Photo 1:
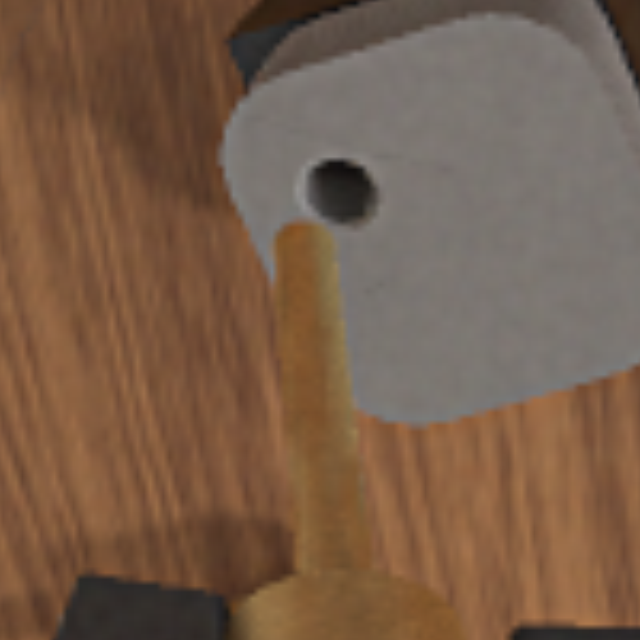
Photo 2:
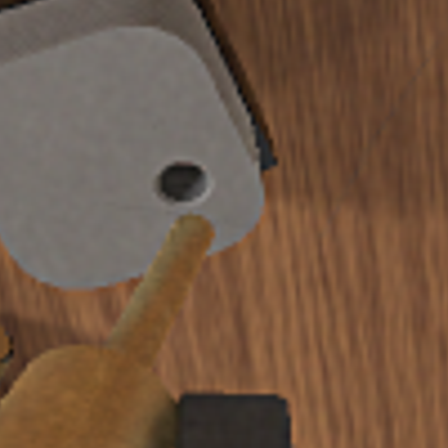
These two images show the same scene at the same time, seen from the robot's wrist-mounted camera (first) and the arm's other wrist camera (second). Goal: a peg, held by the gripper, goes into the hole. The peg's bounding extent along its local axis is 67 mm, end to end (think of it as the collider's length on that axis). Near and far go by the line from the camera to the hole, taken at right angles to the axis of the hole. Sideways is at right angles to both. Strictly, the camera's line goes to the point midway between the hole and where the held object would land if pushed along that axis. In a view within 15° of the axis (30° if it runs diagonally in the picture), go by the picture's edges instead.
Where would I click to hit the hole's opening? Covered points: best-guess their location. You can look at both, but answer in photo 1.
(337, 193)
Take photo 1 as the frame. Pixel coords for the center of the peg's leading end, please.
(304, 244)
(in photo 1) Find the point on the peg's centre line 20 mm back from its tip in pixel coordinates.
(318, 407)
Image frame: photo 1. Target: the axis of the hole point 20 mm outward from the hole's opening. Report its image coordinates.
(289, 295)
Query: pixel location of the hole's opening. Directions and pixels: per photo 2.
(183, 184)
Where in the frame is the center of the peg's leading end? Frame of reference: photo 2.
(193, 232)
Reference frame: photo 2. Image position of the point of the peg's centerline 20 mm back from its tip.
(155, 304)
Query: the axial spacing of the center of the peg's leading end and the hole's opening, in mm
10.6
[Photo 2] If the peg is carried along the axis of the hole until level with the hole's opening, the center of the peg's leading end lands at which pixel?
(189, 184)
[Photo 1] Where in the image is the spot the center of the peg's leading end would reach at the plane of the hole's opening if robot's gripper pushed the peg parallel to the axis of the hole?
(328, 193)
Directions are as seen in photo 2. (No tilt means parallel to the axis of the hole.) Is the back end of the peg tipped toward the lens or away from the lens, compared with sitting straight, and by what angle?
Toward the lens, 13°
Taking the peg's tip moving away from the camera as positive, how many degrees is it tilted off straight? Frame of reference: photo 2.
13°
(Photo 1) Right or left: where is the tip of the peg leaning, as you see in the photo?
left
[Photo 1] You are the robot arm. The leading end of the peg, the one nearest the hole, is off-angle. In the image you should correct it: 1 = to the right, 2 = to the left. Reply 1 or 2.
1
